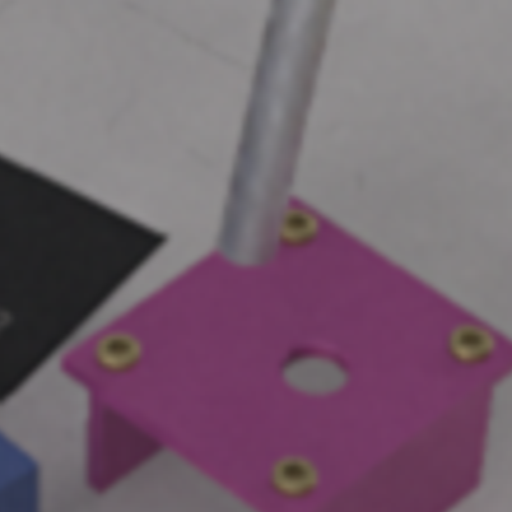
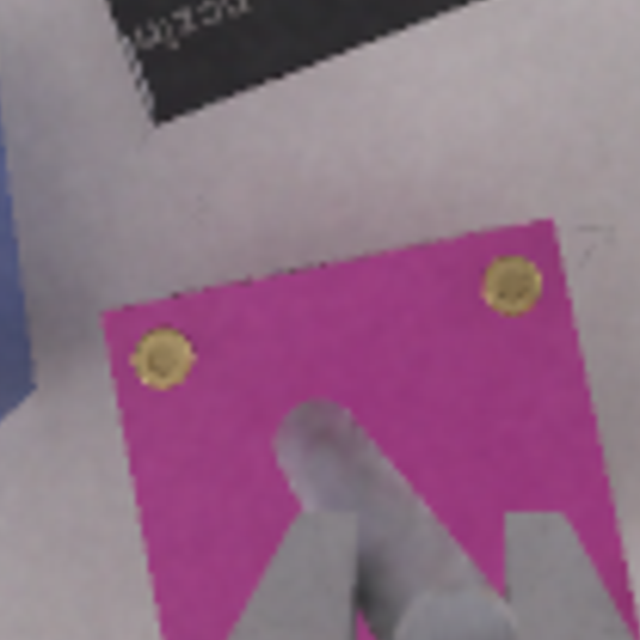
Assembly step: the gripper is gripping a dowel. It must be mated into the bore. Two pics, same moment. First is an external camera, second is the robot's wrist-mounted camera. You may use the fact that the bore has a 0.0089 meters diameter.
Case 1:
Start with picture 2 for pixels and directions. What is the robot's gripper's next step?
Swing the dowel's back end 10° to the left, pivoting on its leading end. Shift the dowel 5 mm to the right and 11 mm toward the bottom of the picture. Then guide it straight in.
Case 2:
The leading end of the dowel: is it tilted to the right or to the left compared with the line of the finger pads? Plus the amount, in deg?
10° left
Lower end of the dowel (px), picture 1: [245, 249]
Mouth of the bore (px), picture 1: [316, 367]
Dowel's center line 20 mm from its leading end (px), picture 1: [273, 128]
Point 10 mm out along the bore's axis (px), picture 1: [320, 314]
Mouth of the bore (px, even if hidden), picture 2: [378, 519]
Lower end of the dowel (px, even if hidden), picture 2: [317, 442]
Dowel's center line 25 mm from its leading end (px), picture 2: [353, 496]
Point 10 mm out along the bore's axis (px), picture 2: [376, 543]
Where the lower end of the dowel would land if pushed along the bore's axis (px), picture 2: [325, 412]
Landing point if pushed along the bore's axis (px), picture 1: [239, 336]
